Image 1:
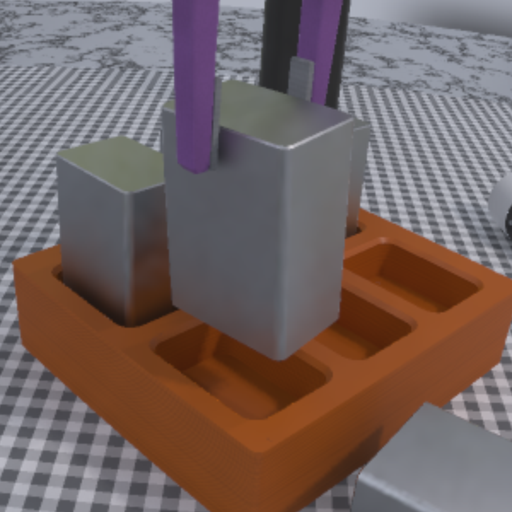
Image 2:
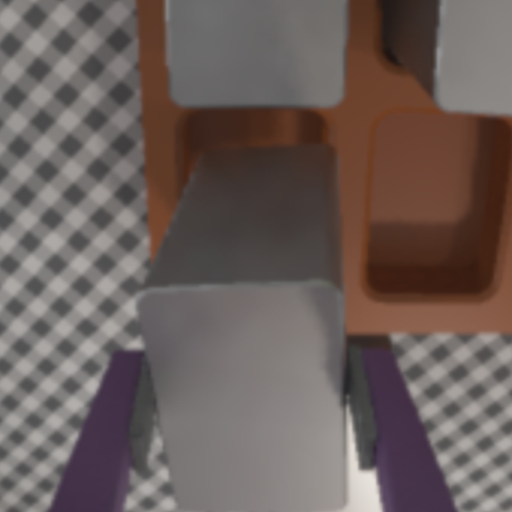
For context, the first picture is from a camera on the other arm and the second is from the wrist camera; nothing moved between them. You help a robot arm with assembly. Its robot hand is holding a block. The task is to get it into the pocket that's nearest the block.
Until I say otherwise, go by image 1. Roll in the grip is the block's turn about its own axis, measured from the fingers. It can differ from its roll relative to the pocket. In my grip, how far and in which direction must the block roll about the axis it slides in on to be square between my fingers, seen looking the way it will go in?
5° clockwise

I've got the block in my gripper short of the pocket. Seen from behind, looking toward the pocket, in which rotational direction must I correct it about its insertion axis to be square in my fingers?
Clockwise

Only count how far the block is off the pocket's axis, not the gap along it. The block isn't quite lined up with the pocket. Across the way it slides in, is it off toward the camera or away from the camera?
away

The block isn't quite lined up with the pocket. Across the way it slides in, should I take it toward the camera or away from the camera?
toward

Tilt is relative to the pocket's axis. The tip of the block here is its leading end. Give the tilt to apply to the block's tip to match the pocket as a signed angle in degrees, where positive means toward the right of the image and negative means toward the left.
-3°

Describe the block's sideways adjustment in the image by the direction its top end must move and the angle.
Right, 3°

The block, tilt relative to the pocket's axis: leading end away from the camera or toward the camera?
away

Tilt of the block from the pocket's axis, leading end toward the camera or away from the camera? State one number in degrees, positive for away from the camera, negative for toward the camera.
4

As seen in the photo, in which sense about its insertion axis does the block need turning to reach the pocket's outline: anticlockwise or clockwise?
clockwise

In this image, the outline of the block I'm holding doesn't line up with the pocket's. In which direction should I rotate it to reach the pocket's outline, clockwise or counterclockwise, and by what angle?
Clockwise, 5°.

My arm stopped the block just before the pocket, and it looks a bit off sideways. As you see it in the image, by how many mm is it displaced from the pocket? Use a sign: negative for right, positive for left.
-3.9 mm

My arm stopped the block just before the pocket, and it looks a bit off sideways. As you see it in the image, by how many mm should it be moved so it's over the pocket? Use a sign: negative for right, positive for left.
+3.9 mm
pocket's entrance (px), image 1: [239, 358]
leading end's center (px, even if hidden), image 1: [254, 310]
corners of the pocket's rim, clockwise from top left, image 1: [148, 343], [227, 307], [333, 374], [254, 420]
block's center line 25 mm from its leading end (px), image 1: [254, 245]
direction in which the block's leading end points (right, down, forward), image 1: [-0.03, 0.81, 0.59]
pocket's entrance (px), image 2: [255, 208]
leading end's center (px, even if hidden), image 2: [275, 239]
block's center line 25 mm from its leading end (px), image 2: [268, 286]
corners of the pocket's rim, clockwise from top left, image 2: [181, 111], [330, 111], [322, 296], [188, 296]
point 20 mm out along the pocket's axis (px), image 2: [256, 238]
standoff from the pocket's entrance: 18.4 mm
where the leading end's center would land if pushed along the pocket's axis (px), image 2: [273, 211]
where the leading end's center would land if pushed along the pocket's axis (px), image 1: [251, 354]
